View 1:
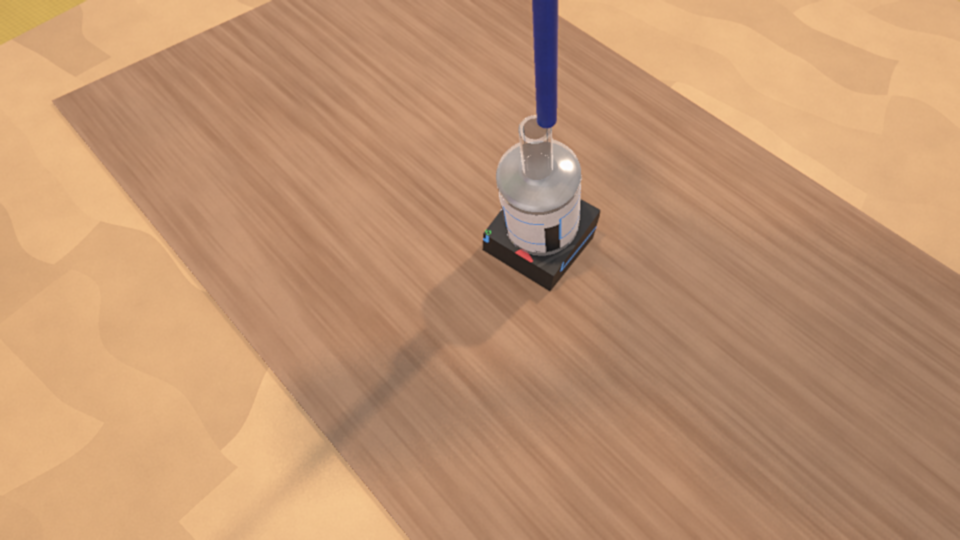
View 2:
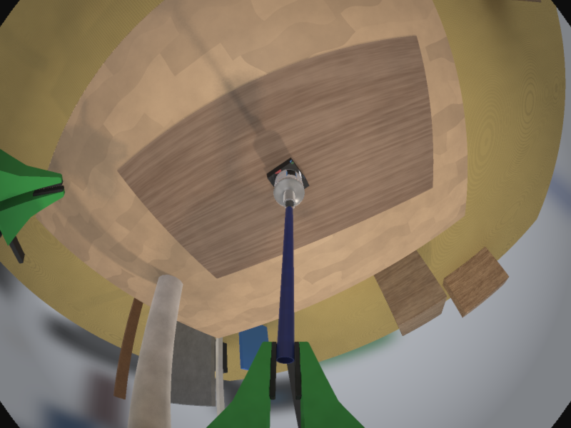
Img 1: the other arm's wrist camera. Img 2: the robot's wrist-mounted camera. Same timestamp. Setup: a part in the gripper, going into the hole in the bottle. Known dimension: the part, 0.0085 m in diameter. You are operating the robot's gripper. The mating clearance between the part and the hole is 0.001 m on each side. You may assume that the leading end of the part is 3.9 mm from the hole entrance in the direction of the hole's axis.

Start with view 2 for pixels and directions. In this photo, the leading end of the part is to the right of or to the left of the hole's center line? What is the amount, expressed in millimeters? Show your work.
Tip at (289, 209), hole at (289, 204)
Gap along the axis ≈ 3.9 mm
Pushed straight in, it lands at (289, 208)
Its miss has a component of 0.6 px to the left
Scale that way ≈ 0.89 px/mm
Offset = 0.6 / 0.89 = 0.7 mm
=> Left, 0.7 mm

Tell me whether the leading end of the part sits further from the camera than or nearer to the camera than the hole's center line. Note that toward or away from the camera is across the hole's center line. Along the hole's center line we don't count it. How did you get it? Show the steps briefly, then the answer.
View 2: tip at (289, 209), hole at (289, 204)
View 1: tip at (546, 119), hole at (535, 128)
Let g be the gap along the axis, d the offset away from view 2's camera, and s the offset to the right in view 2
s ≈ -0.7 mm
In view 2 it looks 6.2 mm out along the axis: 0.38 g + 0.93 d = 6.2
In view 1 it looks 3.2 mm out along the axis: 0.56 g + 0.29 d + 0.78 s = 3.2
Solving: g = 4.1 mm, d = 5.0 mm
=> Further

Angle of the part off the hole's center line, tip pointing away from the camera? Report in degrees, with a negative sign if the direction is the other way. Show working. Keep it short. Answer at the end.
Tip at (289, 209)
50 mm back along its center line: (288, 232)
If it were straight, that would be at (290, 232)
The difference has a component of 0.3 px further from the camera
At about 0.97 px/mm, that's 0.3 / 0.97 = 0.3 mm
Its tail end leans asin(0.3 / 50) = 0° that way
=> 0

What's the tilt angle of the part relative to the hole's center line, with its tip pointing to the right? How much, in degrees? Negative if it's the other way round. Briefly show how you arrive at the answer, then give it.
Tip at (289, 209)
50 mm back along its center line: (288, 232)
If it were straight, that would be at (290, 232)
The difference has a component of 1.4 px to the left
At about 1.11 px/mm, that's 1.4 / 1.11 = 1.3 mm
Its tail end leans asin(1.3 / 50) = 1° that way, so its tip points to the right
=> 1
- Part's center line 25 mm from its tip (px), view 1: (546, 82)
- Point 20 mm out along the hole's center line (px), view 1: (532, 99)
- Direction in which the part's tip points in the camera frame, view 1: [0.10, 0.35, 0.93]
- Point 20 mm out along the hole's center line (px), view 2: (289, 211)
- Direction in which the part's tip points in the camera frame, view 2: [0.03, -0.43, 0.90]
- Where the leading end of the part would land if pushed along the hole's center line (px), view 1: (547, 125)
